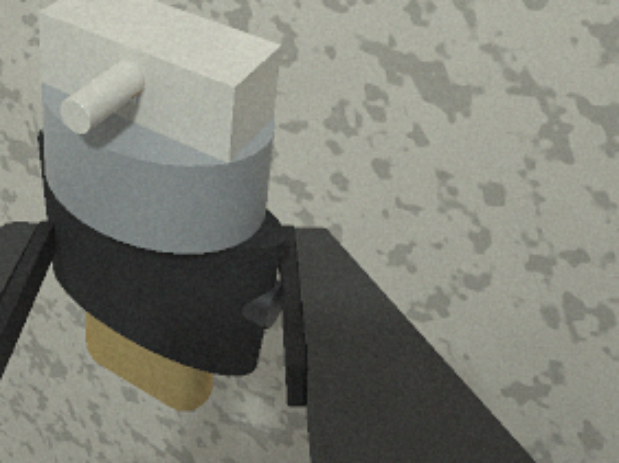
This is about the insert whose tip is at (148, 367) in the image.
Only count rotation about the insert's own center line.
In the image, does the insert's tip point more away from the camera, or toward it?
Away
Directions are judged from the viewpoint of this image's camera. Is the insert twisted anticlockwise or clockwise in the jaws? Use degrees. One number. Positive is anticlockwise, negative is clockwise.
-29
